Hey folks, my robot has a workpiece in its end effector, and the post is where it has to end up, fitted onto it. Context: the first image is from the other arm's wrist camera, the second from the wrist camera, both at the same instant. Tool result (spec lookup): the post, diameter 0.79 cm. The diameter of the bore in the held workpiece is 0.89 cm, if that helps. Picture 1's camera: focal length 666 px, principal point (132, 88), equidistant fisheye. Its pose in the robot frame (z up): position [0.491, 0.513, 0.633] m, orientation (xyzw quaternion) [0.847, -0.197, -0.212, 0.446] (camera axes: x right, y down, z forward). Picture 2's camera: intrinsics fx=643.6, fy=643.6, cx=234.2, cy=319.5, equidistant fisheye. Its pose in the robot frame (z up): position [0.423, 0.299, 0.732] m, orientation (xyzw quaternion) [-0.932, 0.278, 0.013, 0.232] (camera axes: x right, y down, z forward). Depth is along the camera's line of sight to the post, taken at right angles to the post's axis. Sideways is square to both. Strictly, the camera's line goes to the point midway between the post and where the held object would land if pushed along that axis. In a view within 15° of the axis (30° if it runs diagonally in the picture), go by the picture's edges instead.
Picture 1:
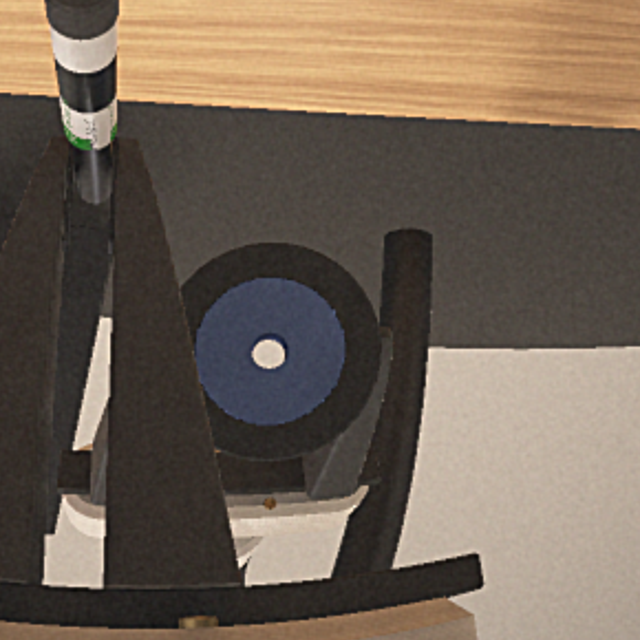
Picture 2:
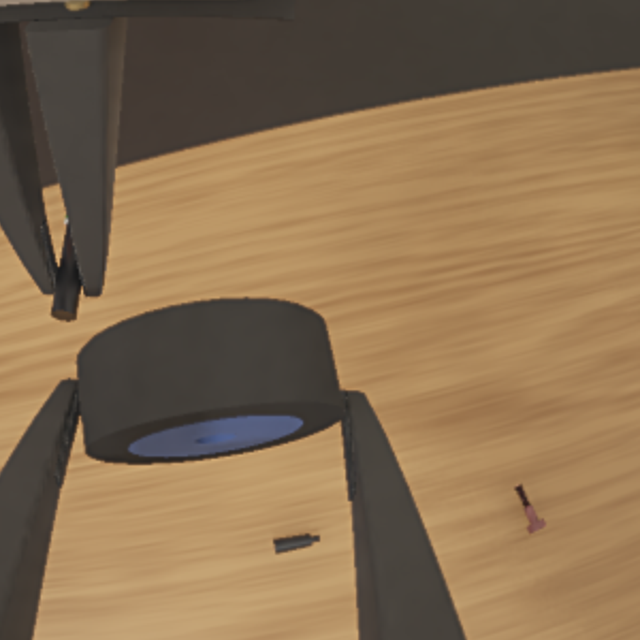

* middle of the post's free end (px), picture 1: (95, 187)
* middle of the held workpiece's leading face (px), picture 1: (269, 350)
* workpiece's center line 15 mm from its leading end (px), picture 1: (268, 354)
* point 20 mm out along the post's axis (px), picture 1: (97, 215)
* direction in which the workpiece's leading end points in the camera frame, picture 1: [-0.18, -0.45, -0.88]
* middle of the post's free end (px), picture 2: (63, 316)
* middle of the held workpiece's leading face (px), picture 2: (202, 347)
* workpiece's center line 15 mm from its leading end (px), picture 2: (212, 413)
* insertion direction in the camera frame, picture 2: [0.04, -0.91, 0.40]
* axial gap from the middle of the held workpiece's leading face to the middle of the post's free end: 21.0 mm
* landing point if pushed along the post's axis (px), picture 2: (207, 264)
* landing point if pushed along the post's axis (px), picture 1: (291, 337)
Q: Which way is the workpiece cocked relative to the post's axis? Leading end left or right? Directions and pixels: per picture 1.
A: left
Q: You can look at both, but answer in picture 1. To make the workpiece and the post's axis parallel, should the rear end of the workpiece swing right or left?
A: left
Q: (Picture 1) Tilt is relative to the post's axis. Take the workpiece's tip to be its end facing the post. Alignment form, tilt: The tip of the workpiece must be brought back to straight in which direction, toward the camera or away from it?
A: The tip must be brought back 7° away from the camera.
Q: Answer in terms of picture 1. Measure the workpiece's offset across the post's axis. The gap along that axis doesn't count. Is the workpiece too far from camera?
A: No
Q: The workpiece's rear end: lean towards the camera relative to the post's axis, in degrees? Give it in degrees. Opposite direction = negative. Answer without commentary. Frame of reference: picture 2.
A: 0
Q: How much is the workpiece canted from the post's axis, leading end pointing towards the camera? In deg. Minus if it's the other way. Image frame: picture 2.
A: 0
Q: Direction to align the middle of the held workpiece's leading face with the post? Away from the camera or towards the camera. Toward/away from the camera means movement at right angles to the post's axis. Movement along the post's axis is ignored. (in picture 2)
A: away
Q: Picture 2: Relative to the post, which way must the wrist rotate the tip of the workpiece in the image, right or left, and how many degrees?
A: Right, 12 degrees
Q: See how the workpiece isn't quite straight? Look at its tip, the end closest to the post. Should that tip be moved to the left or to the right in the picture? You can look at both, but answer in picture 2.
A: Right
